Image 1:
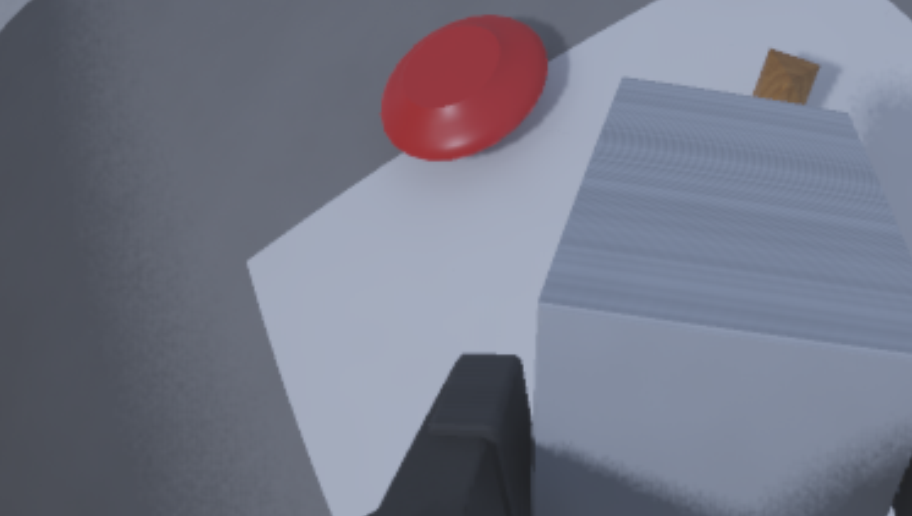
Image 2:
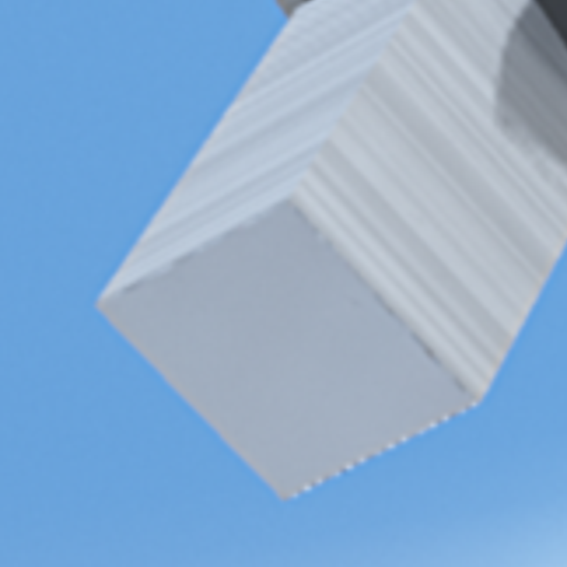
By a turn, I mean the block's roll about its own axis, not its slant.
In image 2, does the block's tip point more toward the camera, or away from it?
toward
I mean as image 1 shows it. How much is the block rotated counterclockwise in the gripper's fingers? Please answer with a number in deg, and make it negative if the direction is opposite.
-9.3
